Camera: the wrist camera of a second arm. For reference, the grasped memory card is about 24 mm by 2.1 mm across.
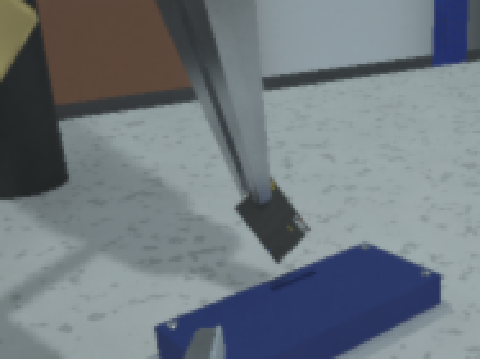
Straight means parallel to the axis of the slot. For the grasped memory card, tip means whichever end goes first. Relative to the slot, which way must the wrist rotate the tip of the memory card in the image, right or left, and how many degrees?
Left, 32.3 degrees

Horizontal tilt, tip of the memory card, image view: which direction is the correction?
Left

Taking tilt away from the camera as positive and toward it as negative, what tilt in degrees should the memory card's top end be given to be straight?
-6.7°

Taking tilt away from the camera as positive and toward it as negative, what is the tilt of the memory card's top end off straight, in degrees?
+6.7°

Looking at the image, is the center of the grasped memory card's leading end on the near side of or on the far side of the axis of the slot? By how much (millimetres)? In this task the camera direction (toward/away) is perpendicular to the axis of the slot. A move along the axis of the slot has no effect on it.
Can't tell exactly from this view: probably between 11 mm to the near side and 0 mm. A closer look or another angle would help.

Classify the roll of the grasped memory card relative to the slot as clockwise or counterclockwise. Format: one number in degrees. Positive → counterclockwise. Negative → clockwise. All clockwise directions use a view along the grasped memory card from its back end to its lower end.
+7.7

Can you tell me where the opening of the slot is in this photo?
(293, 280)

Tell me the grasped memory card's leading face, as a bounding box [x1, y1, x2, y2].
[277, 230, 311, 264]

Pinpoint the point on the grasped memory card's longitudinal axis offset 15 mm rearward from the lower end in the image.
(275, 221)

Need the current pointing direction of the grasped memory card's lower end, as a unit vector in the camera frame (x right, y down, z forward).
[0.56, 0.77, 0.29]

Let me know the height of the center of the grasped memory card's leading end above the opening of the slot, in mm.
18

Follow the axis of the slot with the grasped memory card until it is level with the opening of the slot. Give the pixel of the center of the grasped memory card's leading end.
(296, 283)

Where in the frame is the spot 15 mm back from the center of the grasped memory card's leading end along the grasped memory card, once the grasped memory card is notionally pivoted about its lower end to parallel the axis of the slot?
(292, 216)
